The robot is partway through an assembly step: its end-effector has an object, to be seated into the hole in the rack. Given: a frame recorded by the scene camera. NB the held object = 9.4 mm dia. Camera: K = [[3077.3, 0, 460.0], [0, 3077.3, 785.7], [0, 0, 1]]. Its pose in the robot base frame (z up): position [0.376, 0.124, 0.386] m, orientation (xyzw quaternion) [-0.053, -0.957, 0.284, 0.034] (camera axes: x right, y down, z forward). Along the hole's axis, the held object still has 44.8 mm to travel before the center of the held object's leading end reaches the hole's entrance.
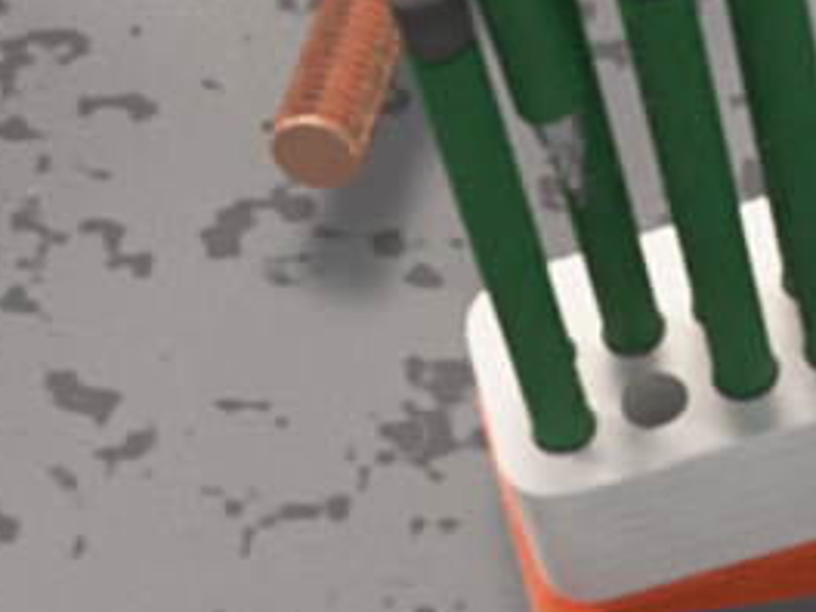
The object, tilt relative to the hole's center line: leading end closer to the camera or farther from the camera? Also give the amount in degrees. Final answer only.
1.8 deg closer
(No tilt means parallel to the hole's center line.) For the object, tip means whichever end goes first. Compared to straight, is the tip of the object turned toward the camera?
Yes
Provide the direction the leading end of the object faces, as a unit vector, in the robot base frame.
[-0.29, 0.01, -0.96]
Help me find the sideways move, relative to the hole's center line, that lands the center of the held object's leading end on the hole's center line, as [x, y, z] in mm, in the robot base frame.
[-2.2, 0.2, 0.6]
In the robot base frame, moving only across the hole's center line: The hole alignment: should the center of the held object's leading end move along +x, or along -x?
-x
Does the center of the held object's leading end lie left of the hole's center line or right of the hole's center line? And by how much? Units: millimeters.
2 mm left
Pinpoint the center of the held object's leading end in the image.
(583, 206)
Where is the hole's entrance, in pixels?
(654, 400)
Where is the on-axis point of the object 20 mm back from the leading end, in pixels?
(550, 105)
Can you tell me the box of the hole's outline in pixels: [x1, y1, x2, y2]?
[619, 371, 689, 429]
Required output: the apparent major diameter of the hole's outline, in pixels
71
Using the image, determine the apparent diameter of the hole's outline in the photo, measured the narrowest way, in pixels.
56
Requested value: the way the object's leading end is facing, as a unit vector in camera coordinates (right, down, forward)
[0.25, 0.51, 0.82]
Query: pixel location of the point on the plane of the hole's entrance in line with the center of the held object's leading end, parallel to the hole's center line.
(639, 402)
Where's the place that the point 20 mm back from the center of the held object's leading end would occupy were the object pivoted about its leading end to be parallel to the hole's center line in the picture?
(555, 107)
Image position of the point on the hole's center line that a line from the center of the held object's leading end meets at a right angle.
(599, 203)
